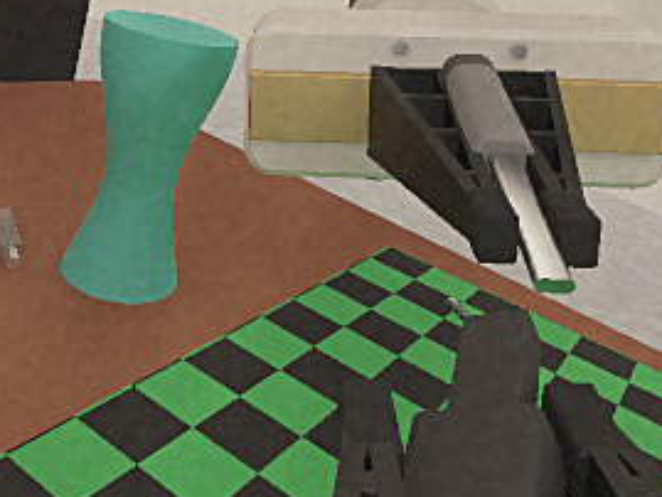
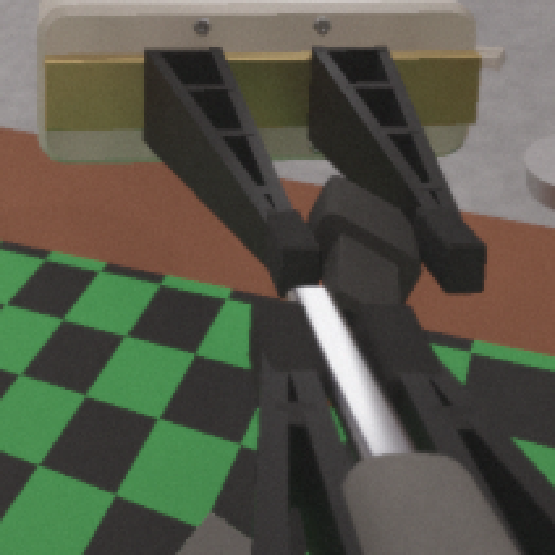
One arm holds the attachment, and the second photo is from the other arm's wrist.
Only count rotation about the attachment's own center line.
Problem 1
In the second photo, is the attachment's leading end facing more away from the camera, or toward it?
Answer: Toward
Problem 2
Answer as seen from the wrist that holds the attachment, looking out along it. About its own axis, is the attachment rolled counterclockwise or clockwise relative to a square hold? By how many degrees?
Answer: Counterclockwise, 26 degrees
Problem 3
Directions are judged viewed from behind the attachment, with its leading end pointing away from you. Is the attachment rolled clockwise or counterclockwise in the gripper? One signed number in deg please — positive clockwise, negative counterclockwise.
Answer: -26
